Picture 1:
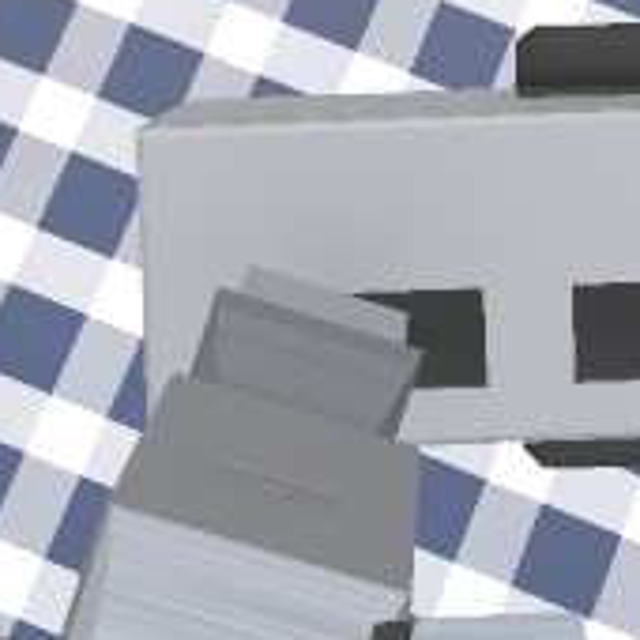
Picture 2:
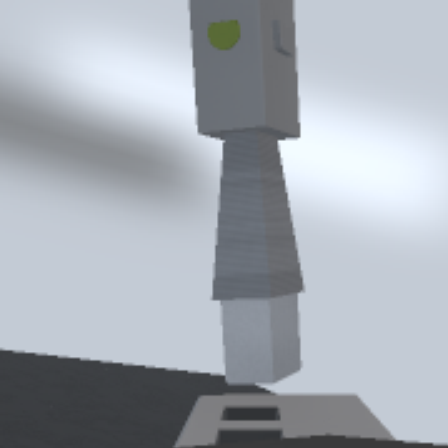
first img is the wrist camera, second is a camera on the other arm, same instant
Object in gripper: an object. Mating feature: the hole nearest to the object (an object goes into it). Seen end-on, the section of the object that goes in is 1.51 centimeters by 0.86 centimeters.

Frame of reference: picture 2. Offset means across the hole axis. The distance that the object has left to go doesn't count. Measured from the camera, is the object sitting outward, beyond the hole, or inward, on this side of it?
Outward
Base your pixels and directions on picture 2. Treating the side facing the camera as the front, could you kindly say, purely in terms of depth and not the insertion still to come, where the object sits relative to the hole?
Behind it
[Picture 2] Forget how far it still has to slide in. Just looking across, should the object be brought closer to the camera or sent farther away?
closer
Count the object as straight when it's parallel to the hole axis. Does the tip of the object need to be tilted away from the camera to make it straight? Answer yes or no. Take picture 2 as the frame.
no
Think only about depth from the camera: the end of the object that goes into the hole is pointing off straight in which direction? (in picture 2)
Away from the camera
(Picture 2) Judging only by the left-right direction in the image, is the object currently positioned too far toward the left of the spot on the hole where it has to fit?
No
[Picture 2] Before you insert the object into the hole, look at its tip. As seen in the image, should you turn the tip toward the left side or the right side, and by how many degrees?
The left side, 3 degrees
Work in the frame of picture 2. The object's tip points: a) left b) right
b
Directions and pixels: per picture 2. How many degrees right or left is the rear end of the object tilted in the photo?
3° left.
